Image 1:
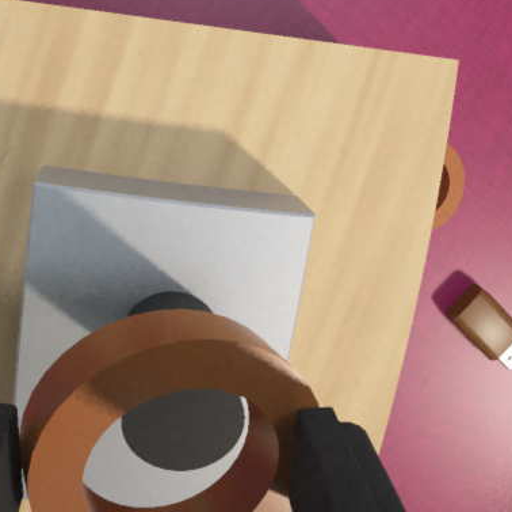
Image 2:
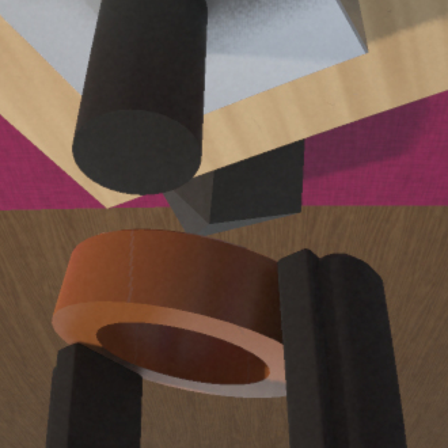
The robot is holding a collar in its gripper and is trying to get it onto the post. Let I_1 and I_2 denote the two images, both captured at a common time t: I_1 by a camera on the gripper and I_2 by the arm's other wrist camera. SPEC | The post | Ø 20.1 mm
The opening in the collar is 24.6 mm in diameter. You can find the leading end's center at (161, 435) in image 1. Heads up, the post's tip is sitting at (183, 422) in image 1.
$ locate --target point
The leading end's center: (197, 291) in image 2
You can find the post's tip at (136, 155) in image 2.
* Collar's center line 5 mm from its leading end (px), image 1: (172, 454)
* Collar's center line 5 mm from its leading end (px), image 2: (189, 323)
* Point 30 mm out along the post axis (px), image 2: (118, 329)
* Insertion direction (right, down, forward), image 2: [0.03, -0.84, 0.55]
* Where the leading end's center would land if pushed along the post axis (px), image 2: (201, 178)
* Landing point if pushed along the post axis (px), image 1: (155, 367)
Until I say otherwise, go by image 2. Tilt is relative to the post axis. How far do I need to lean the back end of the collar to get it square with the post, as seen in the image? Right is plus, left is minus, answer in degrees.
9°
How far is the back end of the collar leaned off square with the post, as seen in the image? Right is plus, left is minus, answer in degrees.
-9°
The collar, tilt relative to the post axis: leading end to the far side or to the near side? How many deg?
Near side, 9°
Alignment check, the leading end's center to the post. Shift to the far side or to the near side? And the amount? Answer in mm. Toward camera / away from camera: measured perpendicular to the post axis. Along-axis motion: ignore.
Near side, 5 mm
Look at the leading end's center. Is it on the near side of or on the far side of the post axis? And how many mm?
Far side, 5 mm
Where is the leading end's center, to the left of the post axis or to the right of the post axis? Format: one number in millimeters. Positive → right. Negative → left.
10
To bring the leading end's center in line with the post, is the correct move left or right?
Left
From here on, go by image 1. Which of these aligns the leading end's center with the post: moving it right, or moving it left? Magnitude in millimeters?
Right, 3 mm
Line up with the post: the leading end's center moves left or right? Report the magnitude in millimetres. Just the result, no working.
Right, 3 mm
